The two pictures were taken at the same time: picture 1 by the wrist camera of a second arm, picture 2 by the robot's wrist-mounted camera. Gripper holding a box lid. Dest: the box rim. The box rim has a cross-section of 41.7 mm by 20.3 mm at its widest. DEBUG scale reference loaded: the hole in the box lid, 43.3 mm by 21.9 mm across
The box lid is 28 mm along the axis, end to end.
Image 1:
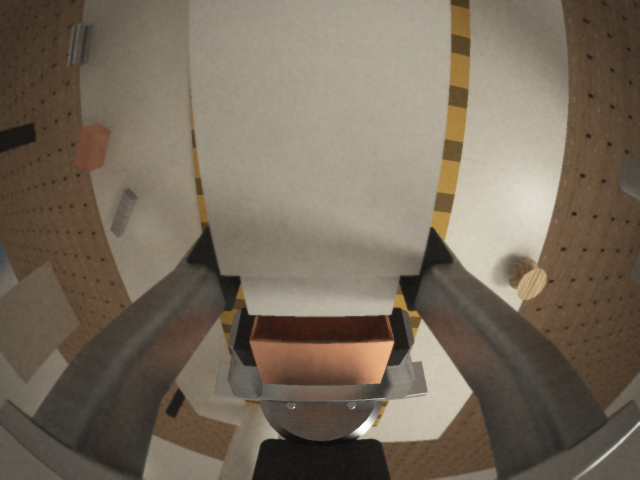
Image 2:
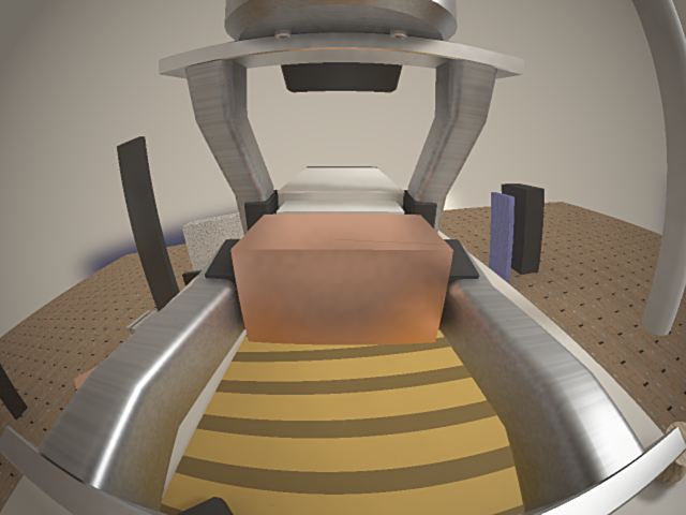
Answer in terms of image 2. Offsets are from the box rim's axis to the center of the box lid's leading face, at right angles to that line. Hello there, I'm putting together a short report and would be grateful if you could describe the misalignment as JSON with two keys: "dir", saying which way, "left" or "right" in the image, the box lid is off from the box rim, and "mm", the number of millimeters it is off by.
{"dir": "right", "mm": 1}

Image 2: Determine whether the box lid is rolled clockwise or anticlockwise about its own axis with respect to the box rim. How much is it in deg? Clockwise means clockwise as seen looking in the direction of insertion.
0°

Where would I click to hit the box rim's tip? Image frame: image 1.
[320, 293]

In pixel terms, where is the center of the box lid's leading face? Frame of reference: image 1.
[321, 315]

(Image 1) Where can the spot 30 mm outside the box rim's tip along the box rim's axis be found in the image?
[320, 349]

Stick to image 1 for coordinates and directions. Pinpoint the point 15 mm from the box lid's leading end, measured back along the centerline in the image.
[321, 342]

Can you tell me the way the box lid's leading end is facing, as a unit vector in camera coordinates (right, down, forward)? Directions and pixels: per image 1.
[0.00, -0.86, -0.50]

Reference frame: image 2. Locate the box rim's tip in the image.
[340, 240]

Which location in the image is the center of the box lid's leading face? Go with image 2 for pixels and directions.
[342, 252]

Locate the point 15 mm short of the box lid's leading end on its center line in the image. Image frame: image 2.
[342, 275]

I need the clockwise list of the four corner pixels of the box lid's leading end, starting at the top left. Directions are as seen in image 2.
[264, 214], [420, 214], [412, 287], [272, 286]

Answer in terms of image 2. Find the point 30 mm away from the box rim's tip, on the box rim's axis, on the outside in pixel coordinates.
[339, 284]

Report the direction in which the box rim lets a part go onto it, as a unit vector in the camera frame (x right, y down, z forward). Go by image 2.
[0.00, -0.40, 0.92]

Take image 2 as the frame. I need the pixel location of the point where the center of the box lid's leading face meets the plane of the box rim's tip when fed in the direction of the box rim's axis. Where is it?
[342, 240]

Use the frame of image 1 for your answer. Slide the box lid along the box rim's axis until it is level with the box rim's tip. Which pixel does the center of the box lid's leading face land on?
[322, 293]

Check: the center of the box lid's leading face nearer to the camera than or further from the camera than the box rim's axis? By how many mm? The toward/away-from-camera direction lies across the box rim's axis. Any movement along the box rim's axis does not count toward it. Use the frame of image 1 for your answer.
0 mm
